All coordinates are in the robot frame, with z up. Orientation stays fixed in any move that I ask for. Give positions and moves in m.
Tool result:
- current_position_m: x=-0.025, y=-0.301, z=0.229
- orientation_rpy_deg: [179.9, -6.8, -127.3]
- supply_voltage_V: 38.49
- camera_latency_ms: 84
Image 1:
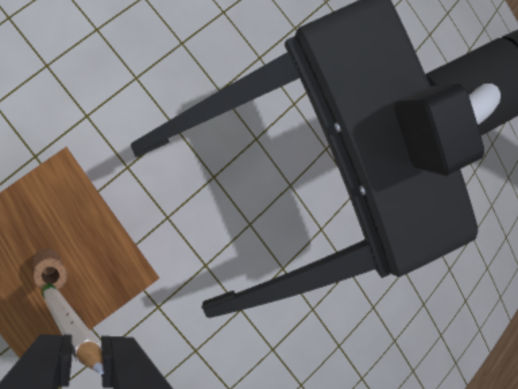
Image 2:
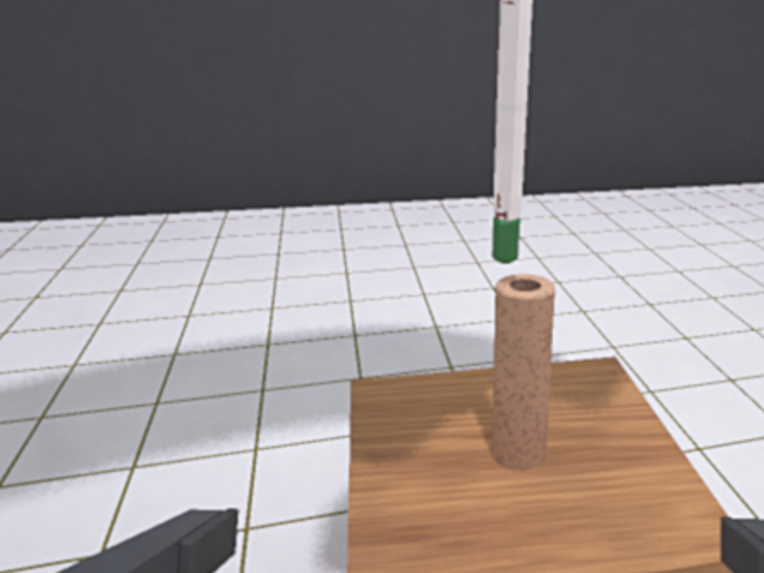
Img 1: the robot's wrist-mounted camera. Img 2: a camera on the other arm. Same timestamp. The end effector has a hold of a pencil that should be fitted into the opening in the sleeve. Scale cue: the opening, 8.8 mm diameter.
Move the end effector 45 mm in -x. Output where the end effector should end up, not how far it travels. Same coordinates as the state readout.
x=-0.070, y=-0.301, z=0.229

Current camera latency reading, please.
84 ms

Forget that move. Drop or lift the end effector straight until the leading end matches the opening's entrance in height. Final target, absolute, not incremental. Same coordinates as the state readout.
x=-0.025, y=-0.301, z=0.223
